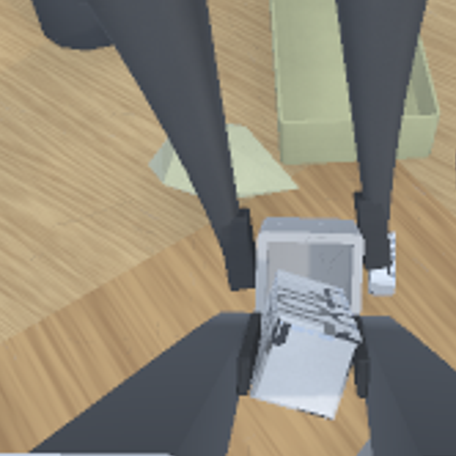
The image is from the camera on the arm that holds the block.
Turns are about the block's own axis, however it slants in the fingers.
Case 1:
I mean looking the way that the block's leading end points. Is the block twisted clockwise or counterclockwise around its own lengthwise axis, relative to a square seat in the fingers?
clockwise
